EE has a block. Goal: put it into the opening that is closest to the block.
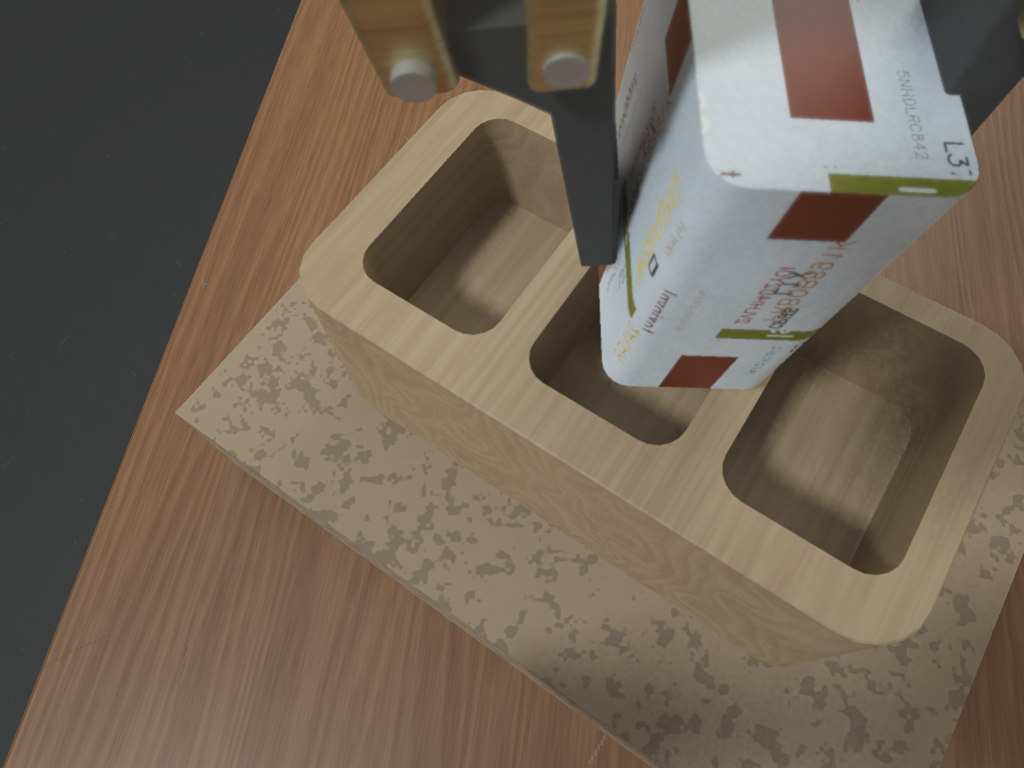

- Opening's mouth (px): [657, 311]
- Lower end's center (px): [676, 268]
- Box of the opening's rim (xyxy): [515, 188, 791, 458]
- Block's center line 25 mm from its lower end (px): [720, 189]
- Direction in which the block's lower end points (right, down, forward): [-0.07, 0.36, 0.93]
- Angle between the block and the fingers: 12 deg
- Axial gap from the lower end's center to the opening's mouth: 10.8 mm
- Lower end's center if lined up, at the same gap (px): [666, 281]
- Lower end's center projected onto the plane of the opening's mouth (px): [667, 298]
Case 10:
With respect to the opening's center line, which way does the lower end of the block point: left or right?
Left
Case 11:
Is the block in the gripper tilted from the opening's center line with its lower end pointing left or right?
Left
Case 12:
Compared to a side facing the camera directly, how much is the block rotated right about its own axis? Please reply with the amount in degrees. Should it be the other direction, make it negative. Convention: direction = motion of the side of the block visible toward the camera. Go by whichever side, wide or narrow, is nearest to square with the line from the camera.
+29
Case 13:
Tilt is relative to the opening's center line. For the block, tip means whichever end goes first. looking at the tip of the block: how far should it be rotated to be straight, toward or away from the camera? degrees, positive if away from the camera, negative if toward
-2°
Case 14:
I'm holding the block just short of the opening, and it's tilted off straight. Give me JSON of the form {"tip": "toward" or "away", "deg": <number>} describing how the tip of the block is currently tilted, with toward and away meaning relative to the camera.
{"tip": "away", "deg": 2}
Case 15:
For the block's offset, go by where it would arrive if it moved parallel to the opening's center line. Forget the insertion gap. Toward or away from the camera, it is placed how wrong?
Too far away from the camera
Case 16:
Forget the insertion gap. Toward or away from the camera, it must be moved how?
Toward the camera
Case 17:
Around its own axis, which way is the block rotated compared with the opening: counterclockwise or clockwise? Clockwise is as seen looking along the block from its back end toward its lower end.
Counterclockwise
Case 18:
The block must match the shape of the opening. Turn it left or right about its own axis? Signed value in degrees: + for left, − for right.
+34
